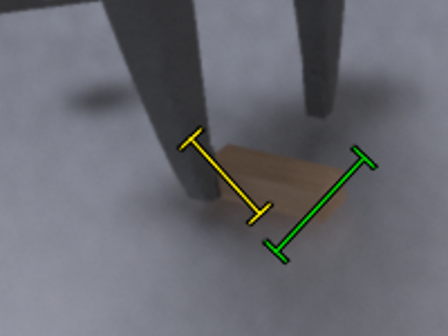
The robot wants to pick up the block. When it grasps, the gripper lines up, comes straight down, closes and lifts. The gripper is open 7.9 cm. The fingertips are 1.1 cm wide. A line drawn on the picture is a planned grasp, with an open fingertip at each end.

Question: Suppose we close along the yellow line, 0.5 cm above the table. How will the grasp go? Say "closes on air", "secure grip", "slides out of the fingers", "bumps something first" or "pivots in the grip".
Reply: slides out of the fingers
